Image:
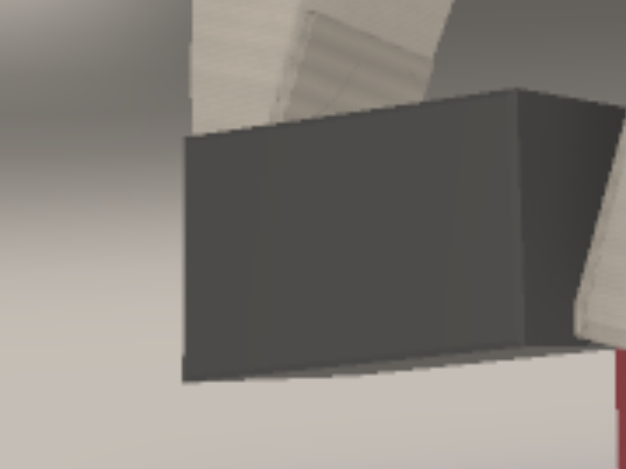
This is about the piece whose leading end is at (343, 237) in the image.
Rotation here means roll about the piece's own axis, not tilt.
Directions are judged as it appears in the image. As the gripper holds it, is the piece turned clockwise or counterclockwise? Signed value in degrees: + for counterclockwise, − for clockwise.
16
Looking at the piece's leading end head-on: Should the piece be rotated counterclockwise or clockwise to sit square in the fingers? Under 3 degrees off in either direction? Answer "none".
clockwise
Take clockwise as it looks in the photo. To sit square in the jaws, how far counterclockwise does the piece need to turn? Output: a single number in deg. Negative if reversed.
-16
